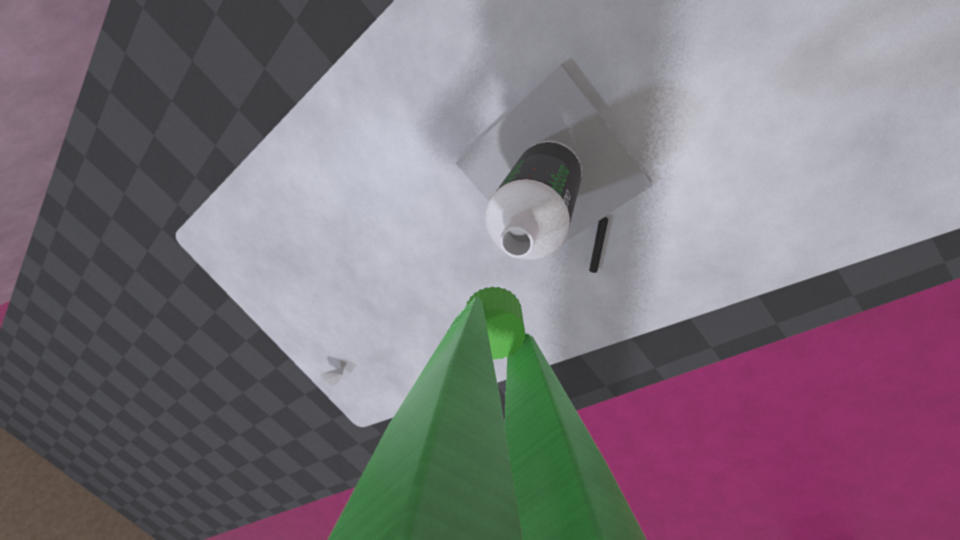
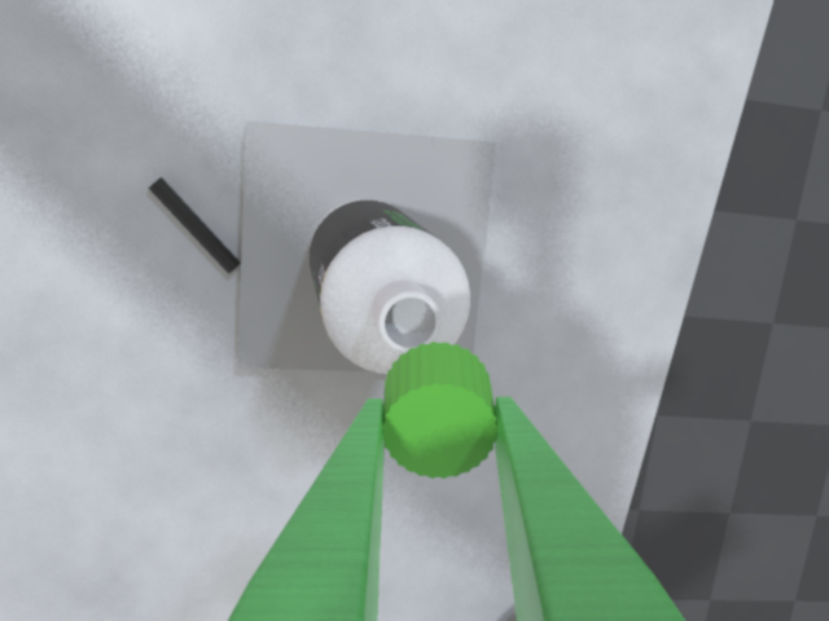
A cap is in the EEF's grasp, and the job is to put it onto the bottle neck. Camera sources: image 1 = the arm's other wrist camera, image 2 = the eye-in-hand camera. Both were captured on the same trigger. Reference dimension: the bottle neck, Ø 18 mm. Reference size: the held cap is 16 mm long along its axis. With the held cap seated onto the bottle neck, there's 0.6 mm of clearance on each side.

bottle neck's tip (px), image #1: (516, 242)
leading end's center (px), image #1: (493, 311)
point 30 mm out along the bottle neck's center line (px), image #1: (502, 272)
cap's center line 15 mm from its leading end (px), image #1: (494, 333)
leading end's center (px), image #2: (437, 387)
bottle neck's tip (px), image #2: (410, 322)
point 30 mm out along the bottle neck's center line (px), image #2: (430, 352)
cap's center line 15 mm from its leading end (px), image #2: (439, 428)
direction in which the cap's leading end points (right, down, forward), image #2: [0.00, -0.46, 0.89]
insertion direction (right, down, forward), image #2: [-0.17, -0.24, 0.96]
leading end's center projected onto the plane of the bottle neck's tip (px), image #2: (397, 322)
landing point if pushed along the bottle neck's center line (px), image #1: (521, 247)
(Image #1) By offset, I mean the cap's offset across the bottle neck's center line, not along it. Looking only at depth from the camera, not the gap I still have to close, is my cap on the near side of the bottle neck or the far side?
It's on the far side.
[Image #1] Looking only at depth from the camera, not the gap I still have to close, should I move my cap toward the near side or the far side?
Toward the near side.
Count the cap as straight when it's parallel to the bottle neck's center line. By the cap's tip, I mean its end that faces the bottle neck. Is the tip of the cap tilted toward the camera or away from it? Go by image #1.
away
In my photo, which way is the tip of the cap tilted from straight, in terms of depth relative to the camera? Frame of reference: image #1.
Away from the camera
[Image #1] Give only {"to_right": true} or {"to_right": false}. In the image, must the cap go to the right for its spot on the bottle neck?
{"to_right": false}
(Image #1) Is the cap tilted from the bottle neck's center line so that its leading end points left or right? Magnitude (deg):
left, 14 degrees
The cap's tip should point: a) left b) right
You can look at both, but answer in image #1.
b
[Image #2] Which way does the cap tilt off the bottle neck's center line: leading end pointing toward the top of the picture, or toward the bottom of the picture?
up
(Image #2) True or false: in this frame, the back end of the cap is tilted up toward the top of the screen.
False
